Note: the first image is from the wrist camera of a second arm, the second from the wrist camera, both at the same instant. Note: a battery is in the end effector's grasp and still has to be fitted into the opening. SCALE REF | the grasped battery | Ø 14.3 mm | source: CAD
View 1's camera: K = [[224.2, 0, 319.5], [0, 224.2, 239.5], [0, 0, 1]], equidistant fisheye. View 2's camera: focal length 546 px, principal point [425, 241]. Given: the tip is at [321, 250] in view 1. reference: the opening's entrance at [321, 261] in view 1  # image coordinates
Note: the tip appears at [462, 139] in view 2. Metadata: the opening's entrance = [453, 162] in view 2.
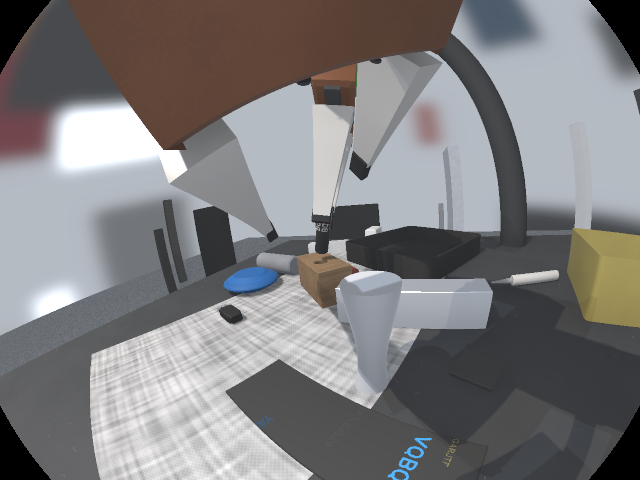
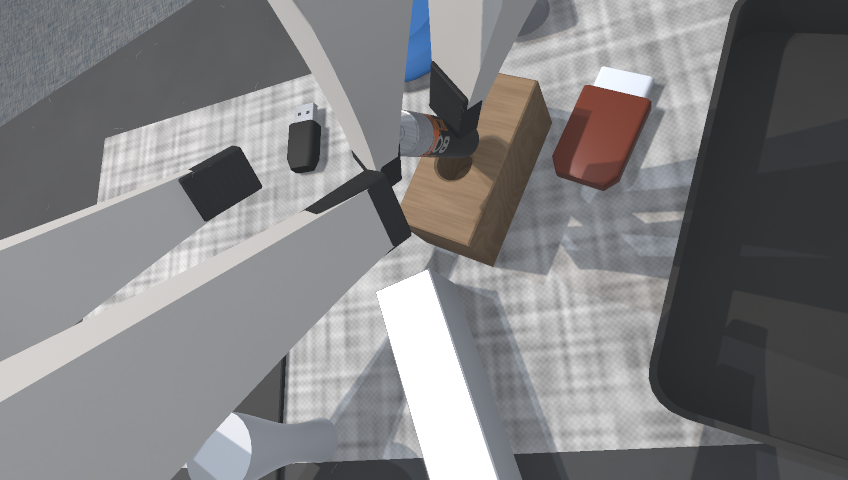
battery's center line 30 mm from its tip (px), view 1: [323, 226]
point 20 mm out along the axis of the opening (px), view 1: [318, 243]
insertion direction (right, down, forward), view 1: [0.11, 0.97, 0.20]
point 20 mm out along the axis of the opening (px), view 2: [436, 141]
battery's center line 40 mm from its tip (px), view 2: [413, 134]
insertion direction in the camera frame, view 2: [0.36, 0.26, 0.90]
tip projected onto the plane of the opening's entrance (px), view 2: [469, 149]
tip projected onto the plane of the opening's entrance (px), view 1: [322, 259]
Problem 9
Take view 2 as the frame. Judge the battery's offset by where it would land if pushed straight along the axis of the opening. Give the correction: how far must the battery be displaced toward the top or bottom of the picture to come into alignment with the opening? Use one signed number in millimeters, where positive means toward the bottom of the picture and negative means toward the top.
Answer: +4 mm
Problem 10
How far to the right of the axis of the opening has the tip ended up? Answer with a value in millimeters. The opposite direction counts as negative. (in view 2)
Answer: 7
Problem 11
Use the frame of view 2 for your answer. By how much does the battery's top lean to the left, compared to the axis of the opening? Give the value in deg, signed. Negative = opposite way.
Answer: 7
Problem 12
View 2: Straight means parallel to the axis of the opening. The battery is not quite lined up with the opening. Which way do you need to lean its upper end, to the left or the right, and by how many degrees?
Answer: To the right, 7°
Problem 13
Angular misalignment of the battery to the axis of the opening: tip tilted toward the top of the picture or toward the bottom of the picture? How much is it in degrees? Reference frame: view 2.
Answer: up, 21°
